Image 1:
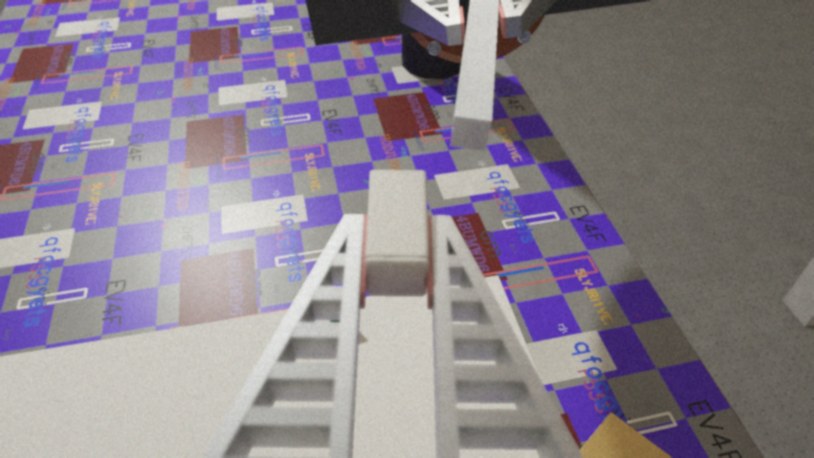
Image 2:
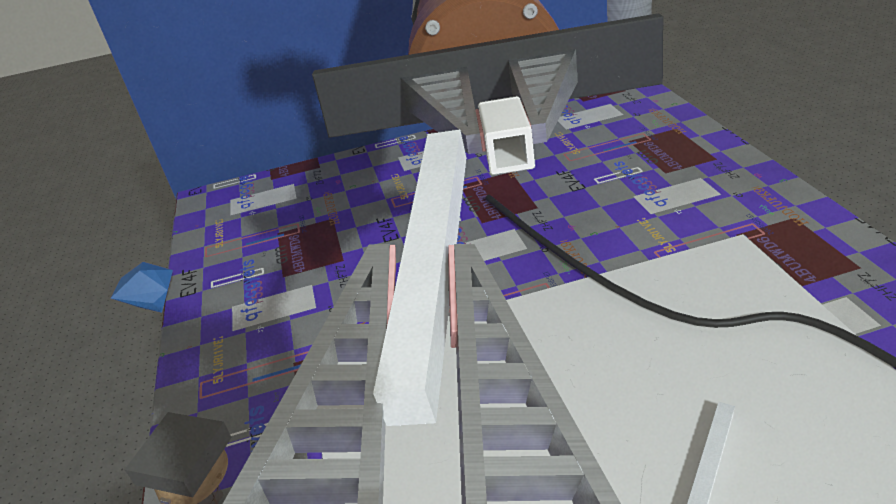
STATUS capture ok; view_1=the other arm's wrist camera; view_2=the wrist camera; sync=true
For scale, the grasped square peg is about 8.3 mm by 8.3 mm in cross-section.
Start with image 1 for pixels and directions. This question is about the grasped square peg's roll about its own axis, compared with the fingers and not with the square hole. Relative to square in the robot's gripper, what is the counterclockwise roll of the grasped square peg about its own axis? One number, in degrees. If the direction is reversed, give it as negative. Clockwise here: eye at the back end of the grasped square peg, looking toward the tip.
+13

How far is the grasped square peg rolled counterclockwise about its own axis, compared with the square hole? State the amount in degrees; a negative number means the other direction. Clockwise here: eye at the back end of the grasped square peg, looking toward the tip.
+3

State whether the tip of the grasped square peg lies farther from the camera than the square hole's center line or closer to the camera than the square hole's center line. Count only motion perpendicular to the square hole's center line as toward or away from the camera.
closer

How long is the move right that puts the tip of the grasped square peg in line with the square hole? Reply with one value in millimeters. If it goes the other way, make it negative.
-17.0

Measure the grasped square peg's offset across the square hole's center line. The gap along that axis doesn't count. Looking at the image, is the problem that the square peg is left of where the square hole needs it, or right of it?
It's right of it.

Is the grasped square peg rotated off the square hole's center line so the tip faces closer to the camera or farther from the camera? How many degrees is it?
closer, 8°

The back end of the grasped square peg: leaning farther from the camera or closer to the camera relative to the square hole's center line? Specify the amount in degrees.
farther, 8°

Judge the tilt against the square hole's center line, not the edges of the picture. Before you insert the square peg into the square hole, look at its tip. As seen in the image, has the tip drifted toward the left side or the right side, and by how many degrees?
The left side, 7 degrees

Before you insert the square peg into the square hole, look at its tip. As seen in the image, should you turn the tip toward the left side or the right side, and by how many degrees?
The right side, 7 degrees
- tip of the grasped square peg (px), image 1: (470, 133)
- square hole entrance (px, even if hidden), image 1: (397, 188)
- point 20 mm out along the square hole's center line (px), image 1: (398, 129)
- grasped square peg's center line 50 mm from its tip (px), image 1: (480, 33)
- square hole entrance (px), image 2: (510, 151)
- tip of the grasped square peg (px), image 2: (447, 146)
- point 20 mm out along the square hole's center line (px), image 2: (519, 183)
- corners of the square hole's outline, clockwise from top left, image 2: (492, 139), (524, 134), (527, 163), (496, 168)
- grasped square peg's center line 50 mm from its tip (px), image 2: (426, 276)
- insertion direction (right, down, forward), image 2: [-0.03, -0.51, 0.86]
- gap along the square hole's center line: 9.5 mm
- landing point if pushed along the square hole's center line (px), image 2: (446, 132)
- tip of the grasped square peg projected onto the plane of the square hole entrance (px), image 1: (473, 163)
